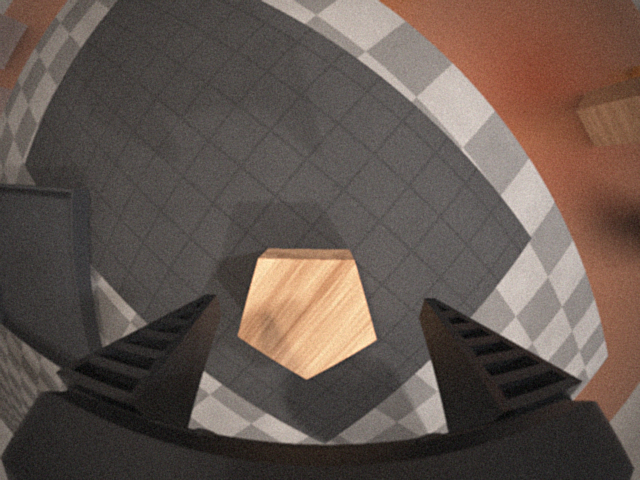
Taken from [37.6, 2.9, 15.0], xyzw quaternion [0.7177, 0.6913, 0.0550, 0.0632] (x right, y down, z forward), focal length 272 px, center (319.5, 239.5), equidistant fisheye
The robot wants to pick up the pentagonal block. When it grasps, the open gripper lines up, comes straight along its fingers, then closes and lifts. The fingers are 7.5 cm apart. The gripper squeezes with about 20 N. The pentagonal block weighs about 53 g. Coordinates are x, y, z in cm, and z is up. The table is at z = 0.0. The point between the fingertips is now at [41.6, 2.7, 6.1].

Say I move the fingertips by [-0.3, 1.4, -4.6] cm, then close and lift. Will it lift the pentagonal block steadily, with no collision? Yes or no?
No

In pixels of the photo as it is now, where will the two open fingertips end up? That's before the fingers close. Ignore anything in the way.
[275, 265] and [417, 267]
